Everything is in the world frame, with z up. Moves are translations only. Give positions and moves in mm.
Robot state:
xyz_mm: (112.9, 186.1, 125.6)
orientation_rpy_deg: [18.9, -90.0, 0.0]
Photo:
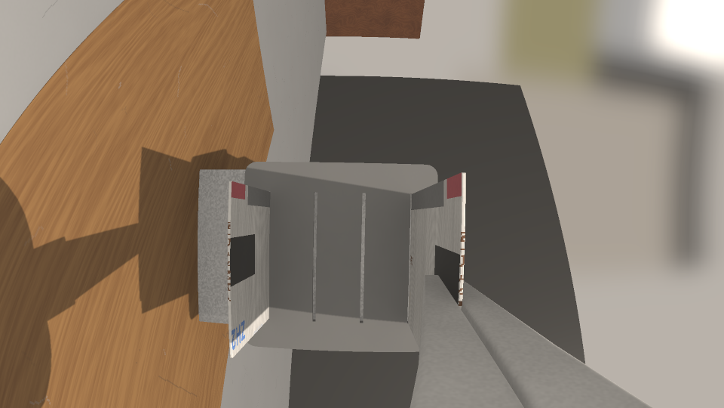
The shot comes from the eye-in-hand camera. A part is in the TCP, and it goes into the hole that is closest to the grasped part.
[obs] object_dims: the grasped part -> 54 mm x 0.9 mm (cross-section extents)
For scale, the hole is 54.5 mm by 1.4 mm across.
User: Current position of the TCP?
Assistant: (112.9, 186.1, 125.6)
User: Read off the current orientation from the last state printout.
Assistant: [18.9, -90.0, 0.0]
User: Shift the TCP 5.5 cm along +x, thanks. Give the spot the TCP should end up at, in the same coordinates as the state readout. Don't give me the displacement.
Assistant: (167.9, 186.1, 125.6)
